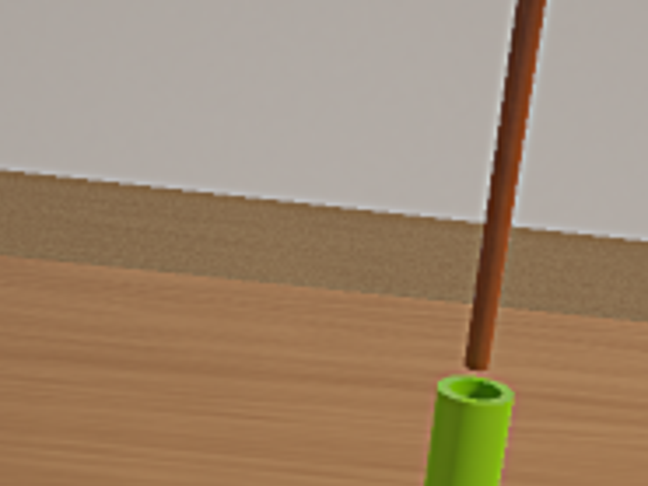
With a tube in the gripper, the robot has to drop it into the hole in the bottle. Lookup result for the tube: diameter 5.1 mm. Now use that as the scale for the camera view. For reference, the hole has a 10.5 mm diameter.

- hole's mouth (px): (475, 389)
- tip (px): (476, 366)
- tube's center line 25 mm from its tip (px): (494, 246)
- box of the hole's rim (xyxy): [449, 379, 502, 399]
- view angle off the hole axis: 70°
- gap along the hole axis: 1.2 mm
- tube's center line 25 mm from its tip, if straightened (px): (494, 244)
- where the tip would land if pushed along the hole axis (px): (475, 372)

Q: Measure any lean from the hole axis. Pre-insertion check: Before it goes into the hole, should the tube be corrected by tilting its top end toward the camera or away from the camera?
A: Its top end should be tilted 3° away from the camera.

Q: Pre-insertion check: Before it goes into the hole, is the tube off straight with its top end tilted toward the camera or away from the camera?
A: Its top end is tilted 3° toward the camera.

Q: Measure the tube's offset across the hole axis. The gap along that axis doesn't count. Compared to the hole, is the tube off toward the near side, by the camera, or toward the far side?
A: Toward the far side, 10.3 mm.

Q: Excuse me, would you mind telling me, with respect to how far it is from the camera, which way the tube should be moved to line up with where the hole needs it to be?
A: Nearer the camera
